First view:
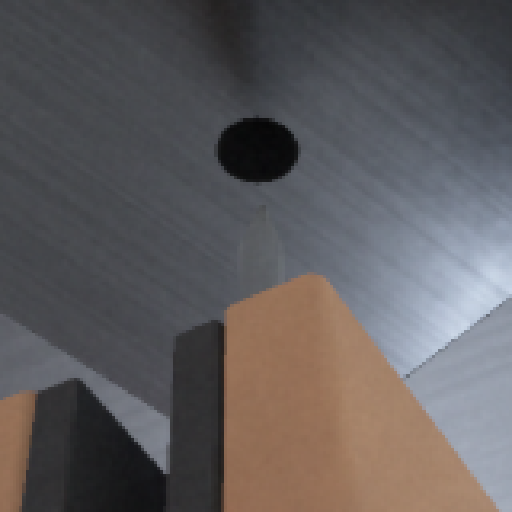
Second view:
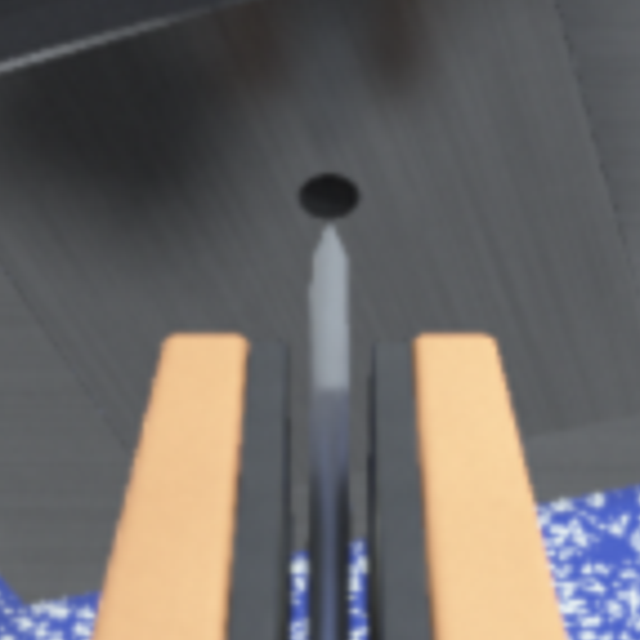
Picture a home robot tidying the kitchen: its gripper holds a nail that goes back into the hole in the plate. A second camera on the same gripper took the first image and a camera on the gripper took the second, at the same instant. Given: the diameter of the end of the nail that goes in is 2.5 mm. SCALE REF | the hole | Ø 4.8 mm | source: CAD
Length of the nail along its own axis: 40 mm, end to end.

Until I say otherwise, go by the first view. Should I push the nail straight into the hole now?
Yes. It's lined up and straight, so push it straight in.
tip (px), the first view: [262, 207]
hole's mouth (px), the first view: [257, 150]
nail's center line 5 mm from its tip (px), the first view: [260, 267]
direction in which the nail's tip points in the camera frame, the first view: [0.02, -0.54, 0.84]
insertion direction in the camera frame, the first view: [0.02, -0.54, 0.84]
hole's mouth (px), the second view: [329, 196]
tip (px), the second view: [329, 225]
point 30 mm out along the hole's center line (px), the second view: [327, 539]
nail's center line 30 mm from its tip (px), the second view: [329, 595]
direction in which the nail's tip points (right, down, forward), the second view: [0.00, -0.60, 0.80]
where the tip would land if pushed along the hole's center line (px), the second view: [330, 188]
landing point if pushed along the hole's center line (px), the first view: [263, 161]

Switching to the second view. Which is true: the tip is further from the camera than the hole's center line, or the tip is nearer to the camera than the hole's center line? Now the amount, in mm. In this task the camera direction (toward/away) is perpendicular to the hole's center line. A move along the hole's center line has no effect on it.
nearer, 0.8 mm
